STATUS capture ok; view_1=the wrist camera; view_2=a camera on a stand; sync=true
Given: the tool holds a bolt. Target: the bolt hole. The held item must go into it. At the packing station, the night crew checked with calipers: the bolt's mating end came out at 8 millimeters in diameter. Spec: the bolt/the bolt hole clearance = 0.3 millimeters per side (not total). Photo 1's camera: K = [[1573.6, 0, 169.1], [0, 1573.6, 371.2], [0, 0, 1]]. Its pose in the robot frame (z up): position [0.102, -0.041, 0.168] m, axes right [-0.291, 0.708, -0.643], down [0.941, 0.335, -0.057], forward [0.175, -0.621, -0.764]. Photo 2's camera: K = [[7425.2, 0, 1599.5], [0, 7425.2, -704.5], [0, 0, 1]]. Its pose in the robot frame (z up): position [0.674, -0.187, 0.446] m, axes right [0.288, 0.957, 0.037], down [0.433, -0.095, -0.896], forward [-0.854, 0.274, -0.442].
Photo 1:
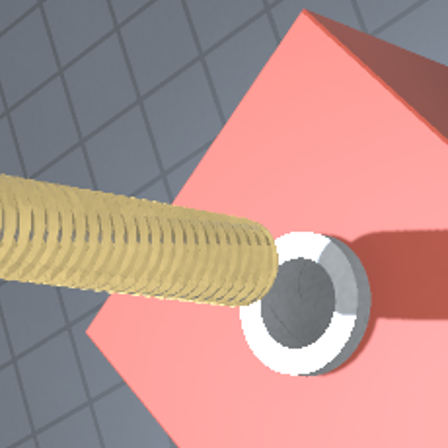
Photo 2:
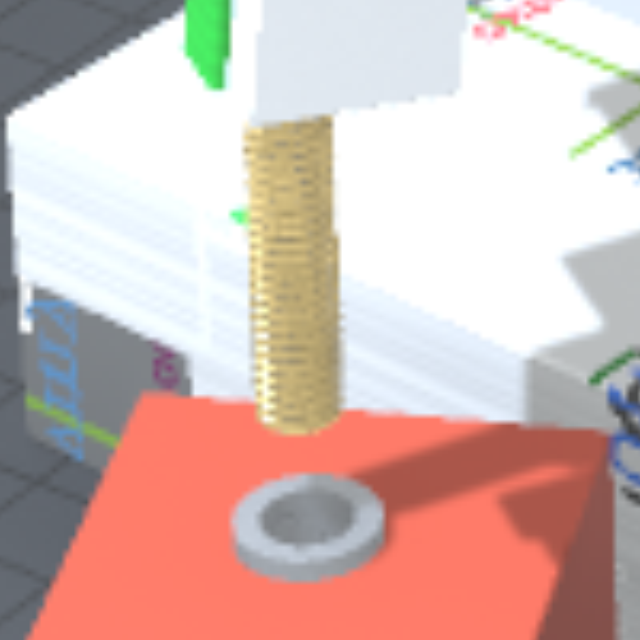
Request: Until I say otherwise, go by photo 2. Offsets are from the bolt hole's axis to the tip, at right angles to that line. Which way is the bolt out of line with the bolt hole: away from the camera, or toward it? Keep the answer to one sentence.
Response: It is out of line away from the camera.

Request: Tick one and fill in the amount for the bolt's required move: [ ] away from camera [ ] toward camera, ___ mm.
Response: Toward camera, 3 mm

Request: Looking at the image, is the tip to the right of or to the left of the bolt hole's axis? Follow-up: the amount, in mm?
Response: 0 mm

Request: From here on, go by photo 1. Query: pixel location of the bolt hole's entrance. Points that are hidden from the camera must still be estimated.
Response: [297, 303]

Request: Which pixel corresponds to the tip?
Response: [245, 263]

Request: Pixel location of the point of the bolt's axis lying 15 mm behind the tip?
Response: [132, 246]

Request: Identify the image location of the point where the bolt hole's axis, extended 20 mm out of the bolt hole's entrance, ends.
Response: [158, 281]

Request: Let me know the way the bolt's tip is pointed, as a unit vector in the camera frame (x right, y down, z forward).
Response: [0.65, 0.04, 0.76]

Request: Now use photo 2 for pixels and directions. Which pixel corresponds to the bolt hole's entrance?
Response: [307, 517]

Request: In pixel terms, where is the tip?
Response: [300, 411]

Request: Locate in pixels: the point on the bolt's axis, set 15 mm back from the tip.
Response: [294, 272]

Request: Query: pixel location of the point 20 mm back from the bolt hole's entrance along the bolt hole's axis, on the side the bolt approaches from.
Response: [298, 331]

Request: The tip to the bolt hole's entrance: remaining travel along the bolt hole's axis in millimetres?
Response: 10 mm

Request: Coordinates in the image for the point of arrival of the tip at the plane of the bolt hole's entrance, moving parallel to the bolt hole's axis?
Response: [304, 499]

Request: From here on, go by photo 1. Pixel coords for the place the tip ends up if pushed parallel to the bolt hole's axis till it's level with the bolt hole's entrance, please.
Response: [307, 274]
